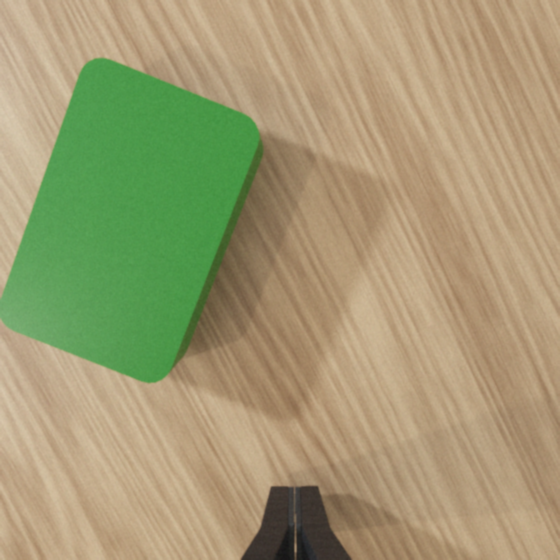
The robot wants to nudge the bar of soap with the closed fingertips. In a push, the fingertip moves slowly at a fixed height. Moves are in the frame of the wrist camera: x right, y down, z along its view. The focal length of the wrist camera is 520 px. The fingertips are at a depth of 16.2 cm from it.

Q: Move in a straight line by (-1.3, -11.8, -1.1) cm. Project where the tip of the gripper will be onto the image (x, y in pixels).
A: (252, 125)

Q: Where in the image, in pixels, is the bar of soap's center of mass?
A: (138, 225)

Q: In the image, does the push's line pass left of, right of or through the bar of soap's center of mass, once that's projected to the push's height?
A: Right of it

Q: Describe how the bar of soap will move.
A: It slides, and turns counterclockwise by about 15° (seen from above).
